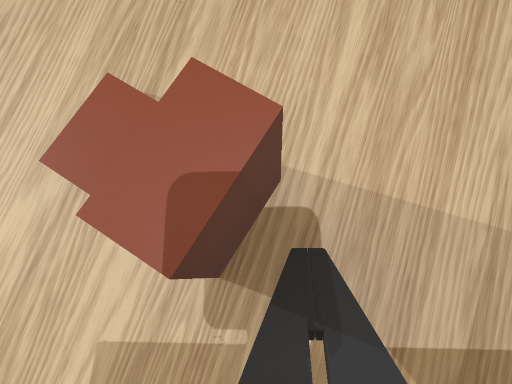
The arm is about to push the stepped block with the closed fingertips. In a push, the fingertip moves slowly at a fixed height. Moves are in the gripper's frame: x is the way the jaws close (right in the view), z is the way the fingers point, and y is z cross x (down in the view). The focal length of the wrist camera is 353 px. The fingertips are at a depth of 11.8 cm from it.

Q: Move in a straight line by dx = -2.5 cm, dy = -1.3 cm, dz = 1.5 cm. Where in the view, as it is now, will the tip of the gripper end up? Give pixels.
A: (234, 193)

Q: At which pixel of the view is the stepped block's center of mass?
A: (184, 180)

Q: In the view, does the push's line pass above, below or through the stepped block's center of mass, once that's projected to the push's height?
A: Above it

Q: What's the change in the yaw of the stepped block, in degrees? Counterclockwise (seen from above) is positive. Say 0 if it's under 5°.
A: 8

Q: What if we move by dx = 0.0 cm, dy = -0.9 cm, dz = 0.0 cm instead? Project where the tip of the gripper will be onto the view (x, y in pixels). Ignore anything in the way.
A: (308, 233)
